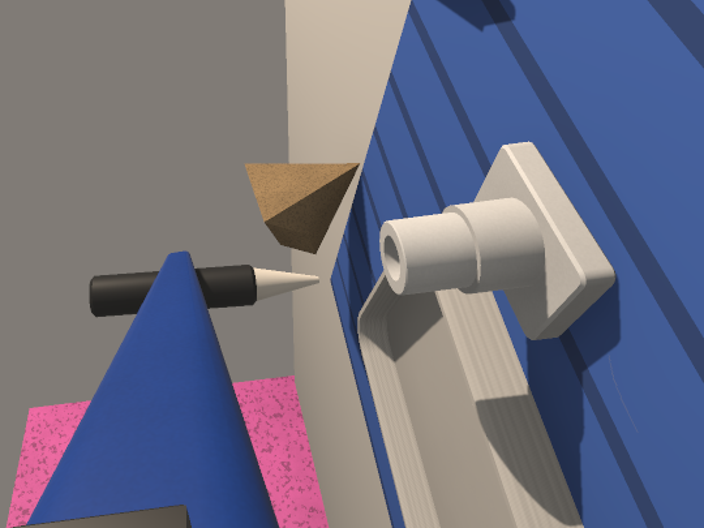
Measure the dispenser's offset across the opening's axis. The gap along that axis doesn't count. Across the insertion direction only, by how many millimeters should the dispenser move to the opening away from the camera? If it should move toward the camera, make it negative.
+4.8 mm

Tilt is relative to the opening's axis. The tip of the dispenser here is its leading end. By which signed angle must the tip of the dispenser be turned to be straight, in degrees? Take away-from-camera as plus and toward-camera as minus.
-4°

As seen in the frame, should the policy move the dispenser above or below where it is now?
Above

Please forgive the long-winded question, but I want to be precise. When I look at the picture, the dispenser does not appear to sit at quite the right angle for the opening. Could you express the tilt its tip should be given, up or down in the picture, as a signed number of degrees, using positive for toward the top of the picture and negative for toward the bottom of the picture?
+3°

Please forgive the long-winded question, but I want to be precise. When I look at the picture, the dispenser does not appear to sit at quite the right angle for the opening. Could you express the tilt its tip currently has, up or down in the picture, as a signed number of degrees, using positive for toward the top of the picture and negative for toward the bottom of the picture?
-3°
